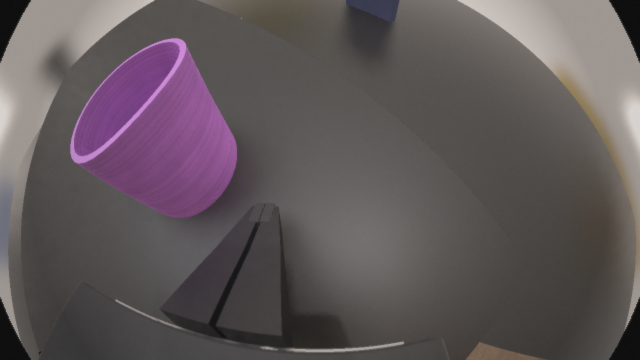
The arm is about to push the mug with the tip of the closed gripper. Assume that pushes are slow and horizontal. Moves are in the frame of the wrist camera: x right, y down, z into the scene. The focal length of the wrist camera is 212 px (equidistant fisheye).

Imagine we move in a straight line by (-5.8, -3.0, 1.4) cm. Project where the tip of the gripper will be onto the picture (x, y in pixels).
(192, 165)

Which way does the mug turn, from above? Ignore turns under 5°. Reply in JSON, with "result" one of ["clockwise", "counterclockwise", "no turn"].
{"result": "no turn"}
